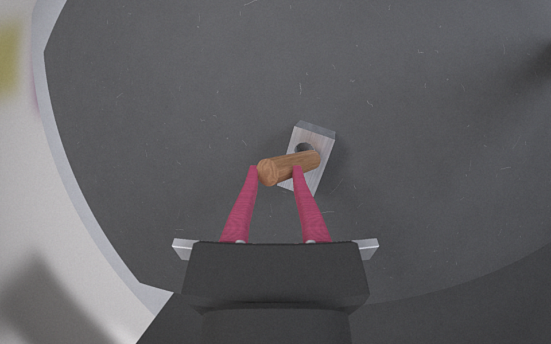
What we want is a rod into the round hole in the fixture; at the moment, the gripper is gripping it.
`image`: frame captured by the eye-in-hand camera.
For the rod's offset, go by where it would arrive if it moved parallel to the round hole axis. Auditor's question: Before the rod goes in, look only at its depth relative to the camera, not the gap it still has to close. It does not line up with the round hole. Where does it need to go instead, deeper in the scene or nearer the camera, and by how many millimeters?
Nearer the camera, 2.8 mm
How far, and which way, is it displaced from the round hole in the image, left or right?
9.6 mm right
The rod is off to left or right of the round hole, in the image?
Right
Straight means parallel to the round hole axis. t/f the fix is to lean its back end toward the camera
false
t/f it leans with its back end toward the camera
true
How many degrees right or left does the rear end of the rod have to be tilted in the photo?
21° right.
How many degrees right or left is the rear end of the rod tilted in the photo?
21° left.
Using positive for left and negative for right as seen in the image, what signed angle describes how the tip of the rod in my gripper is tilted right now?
-21°
